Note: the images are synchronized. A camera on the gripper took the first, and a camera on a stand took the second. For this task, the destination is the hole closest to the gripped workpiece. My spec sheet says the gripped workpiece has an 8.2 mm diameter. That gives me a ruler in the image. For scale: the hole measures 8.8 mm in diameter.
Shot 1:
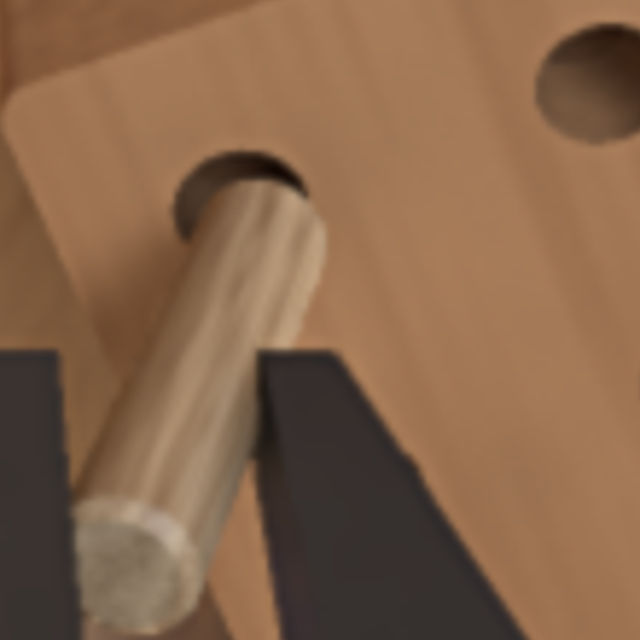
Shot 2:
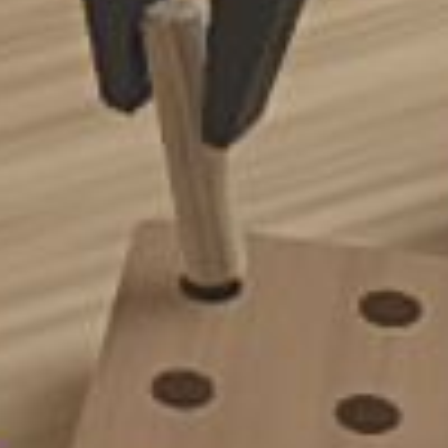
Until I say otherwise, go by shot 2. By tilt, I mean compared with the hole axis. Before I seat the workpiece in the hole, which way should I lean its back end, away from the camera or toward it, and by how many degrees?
Toward the camera, by 13 degrees.
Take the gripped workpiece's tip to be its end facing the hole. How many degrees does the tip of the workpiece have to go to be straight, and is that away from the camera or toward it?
13°, away from the camera
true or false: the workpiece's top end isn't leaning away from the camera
false
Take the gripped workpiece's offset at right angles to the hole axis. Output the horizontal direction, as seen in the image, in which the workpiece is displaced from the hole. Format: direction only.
right
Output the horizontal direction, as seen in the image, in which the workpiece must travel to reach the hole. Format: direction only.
left
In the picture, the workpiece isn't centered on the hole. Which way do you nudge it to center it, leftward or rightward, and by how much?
Leftward, 1 mm
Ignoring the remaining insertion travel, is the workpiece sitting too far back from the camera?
No.
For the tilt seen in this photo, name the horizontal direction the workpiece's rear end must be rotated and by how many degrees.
Right, 13°
